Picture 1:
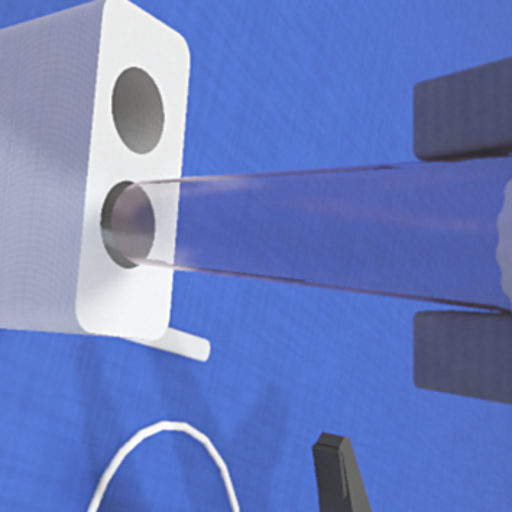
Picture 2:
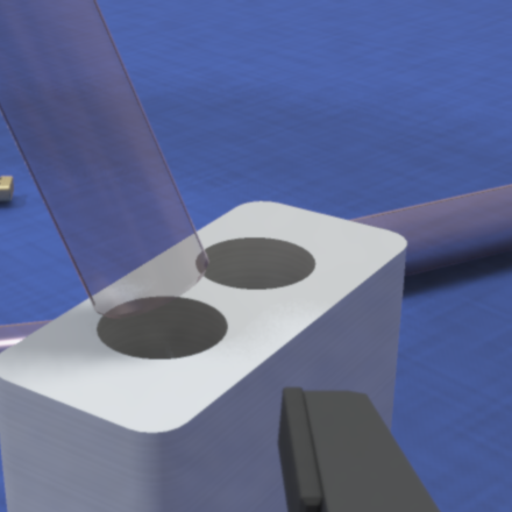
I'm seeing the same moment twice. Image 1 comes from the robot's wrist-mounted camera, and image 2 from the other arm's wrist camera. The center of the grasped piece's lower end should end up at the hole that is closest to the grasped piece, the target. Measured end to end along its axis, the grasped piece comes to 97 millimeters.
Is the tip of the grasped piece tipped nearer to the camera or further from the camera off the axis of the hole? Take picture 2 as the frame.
Nearer

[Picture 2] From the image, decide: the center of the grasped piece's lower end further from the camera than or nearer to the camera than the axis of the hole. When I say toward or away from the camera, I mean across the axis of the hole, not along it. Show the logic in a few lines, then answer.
Picture 2: tip at (153, 289), hole at (162, 326)
Picture 1: tip at (146, 222), hole at (129, 224)
Let g be the gap along the axis, d the offset away from picture 2's camera, and s the offset to the right in picture 2
s ≈ -1.1 mm
In picture 2 it looks 5.4 mm out along the axis: 0.88 g + 0.48 d = 5.4
In picture 1 it looks -0.2 mm across the axis (down is positive): -0.91 d - 0.42 s = -0.2
Solving: g = 5.7 mm, d = 0.7 mm
=> Further

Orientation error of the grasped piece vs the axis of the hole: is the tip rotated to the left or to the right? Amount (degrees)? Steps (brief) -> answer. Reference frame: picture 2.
Tip at (153, 289)
30 mm back along its center line: (68, 101)
If it were straight, that would be at (148, 91)
The difference has a component of 81.2 px to the left
At about 7.33 px/mm, that's 81.2 / 7.33 = 11.1 mm
Its back end leans asin(11.1 / 30) = 22° that way, so its tip points to the right
=> Right, 22°

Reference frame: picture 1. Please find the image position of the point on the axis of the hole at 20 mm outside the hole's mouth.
(206, 220)

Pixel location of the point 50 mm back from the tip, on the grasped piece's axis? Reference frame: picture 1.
(308, 227)

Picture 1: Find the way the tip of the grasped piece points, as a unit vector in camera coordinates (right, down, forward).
[-0.44, -0.07, 0.89]

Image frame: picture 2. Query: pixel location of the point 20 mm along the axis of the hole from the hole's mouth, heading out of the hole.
(158, 201)

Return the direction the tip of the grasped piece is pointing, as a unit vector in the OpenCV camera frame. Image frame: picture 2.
[0.40, 0.85, 0.34]

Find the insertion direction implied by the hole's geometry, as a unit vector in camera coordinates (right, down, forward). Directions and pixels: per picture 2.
[0.04, 0.87, 0.49]

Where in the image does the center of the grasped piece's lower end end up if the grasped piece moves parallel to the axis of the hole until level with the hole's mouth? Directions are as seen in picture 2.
(154, 324)

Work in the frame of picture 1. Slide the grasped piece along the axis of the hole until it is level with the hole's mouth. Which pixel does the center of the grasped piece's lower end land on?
(125, 223)

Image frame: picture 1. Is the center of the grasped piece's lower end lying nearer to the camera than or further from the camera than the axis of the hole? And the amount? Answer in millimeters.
Nearer, 1.3 mm

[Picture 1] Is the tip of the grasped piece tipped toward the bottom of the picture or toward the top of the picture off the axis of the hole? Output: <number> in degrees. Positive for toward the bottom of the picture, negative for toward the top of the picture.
-2

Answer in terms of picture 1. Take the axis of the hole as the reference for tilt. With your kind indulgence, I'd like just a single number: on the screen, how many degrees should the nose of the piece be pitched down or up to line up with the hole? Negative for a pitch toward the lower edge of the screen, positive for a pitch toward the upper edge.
-2°
